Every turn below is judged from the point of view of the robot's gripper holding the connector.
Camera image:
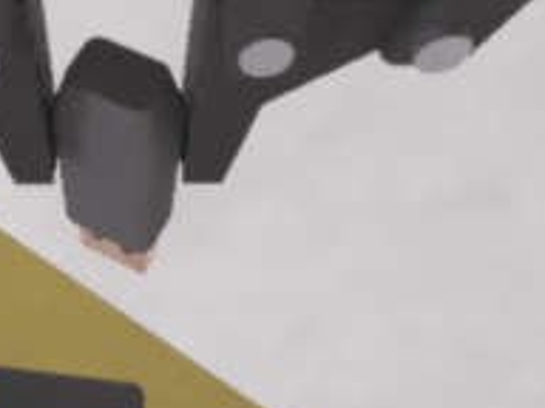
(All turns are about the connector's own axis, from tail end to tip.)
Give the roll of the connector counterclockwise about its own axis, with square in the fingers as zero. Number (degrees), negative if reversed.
-29
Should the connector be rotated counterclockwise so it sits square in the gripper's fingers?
yes
